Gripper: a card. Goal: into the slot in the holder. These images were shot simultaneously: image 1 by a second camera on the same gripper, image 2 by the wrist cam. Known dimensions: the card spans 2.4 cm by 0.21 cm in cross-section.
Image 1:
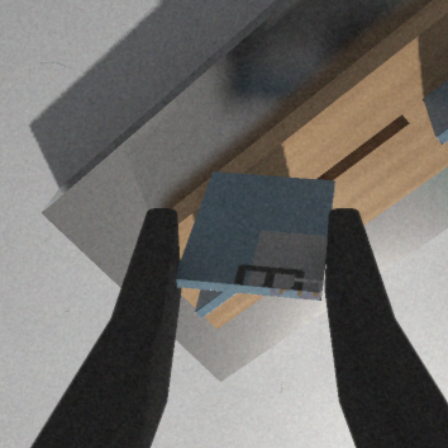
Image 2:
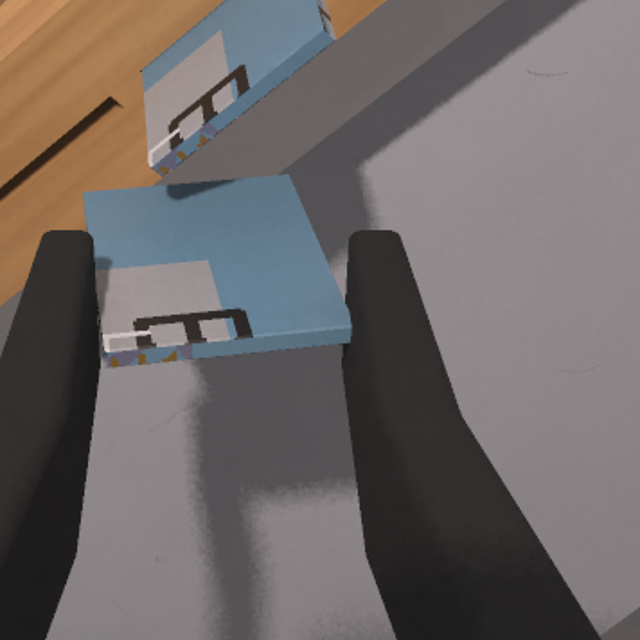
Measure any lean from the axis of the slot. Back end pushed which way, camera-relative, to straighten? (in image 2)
Away from the camera.
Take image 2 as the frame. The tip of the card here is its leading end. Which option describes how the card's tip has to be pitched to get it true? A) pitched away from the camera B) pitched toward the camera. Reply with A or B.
B
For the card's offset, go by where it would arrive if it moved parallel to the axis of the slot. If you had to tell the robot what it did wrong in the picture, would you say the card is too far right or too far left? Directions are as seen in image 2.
I'd say it's too far right.
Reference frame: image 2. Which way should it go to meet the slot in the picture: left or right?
Left
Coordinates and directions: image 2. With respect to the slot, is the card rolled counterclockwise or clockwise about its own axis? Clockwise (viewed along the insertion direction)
clockwise
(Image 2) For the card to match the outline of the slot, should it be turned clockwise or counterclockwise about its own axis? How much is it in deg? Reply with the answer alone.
counterclockwise, 42°
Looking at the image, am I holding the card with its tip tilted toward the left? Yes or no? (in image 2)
Yes
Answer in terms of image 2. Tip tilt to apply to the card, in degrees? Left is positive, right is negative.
-4°
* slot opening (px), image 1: (357, 155)
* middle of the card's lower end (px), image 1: (273, 179)
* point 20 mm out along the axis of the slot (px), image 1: (361, 199)
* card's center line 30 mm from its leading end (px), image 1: (248, 281)
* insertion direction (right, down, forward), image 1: [0.09, -0.41, 0.91]
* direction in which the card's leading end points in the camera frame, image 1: [0.16, -0.53, 0.83]
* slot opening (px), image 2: (45, 161)
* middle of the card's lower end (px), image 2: (186, 190)
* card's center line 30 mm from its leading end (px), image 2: (228, 335)
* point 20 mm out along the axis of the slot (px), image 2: (42, 267)
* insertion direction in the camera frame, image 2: [-0.09, -0.57, 0.81]
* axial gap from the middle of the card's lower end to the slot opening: 9.6 mm
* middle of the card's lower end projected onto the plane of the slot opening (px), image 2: (181, 143)
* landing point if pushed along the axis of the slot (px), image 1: (276, 159)
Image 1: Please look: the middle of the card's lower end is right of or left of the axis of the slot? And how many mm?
left, 16.6 mm
